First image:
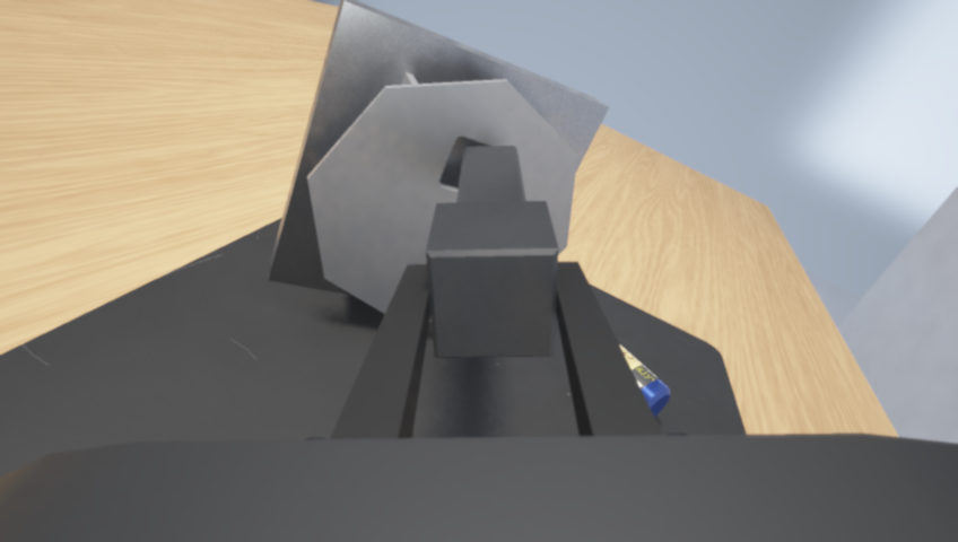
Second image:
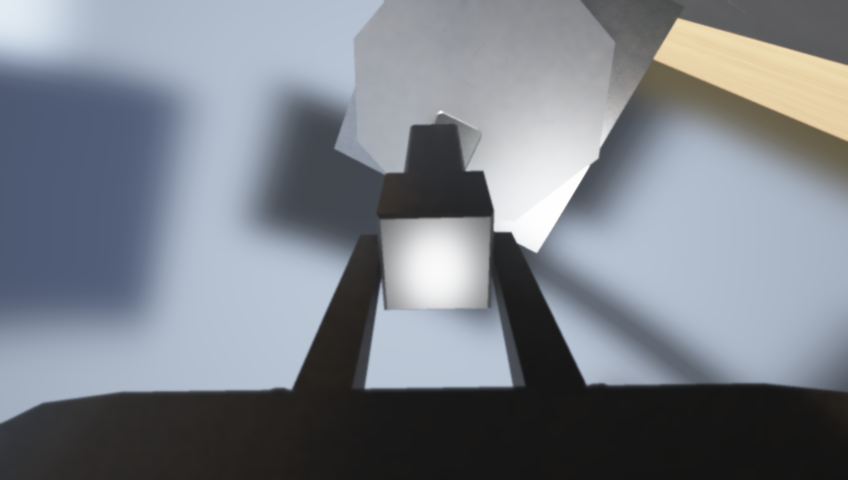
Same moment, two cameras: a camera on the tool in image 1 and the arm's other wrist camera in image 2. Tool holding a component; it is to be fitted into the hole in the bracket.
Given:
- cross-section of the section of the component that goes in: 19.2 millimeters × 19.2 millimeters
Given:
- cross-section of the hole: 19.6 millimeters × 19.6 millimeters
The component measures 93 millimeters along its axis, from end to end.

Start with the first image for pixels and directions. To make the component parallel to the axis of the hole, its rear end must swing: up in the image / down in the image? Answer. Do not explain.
down
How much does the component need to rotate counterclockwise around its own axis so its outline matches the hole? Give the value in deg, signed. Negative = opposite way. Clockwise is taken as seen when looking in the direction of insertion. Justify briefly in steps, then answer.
Across its tip, its midline runs from (466, 172) to (514, 171)
Matched to the hole, that would run from (468, 162) to (512, 180)
So it's rolled about 24° counterclockwise
=> -24
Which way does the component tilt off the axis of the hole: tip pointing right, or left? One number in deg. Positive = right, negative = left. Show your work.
Tip at (490, 171)
50 mm back along its center line: (491, 227)
If it were straight, that would be at (537, 240)
The difference has a component of 44.5 px left
At about 3.38 px/mm, that's 44.5 / 3.38 = 13.2 mm
Its rear end leans asin(13.2 / 50) = 15° that way, so its tip points right
=> 15
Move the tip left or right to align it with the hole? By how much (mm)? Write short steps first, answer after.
Tip at (490, 171), hole at (472, 168)
Gap along the axis ≈ 5.7 mm
Pushed straight in, it lands at (486, 165)
Its miss has a component of 14.3 px right
Scale that way ≈ 2.64 px/mm
Offset = 14.3 / 2.64 = 5.4 mm
=> 5.4 mm left
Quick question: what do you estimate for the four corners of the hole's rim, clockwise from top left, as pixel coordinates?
(458, 136), (506, 152), (485, 198), (438, 185)
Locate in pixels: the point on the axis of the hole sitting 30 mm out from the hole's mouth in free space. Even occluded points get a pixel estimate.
(494, 204)
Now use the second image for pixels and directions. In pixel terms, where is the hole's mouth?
(450, 143)
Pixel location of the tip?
(434, 146)
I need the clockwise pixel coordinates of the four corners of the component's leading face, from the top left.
(412, 126), (455, 125), (455, 166), (413, 167)
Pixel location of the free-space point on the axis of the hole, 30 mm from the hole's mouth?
(431, 159)
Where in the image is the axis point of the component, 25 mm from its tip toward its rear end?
(434, 167)
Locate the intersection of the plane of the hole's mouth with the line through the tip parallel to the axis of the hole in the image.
(437, 144)
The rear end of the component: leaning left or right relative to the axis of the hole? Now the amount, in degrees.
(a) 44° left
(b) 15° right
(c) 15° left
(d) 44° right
b
